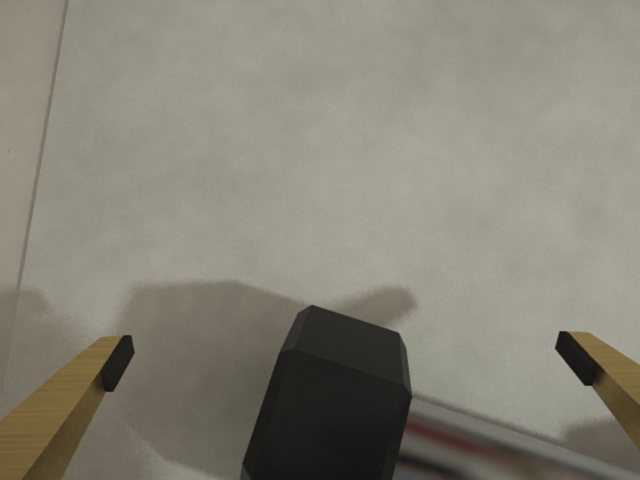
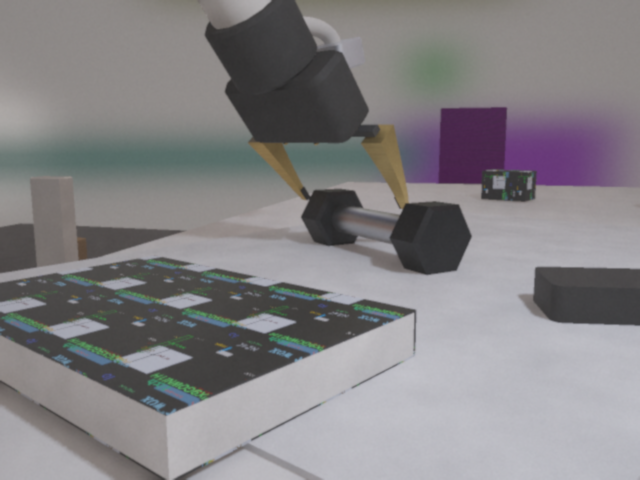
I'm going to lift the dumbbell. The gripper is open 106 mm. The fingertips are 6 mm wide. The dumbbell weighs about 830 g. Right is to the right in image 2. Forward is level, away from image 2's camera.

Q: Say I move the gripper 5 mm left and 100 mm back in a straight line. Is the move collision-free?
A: No
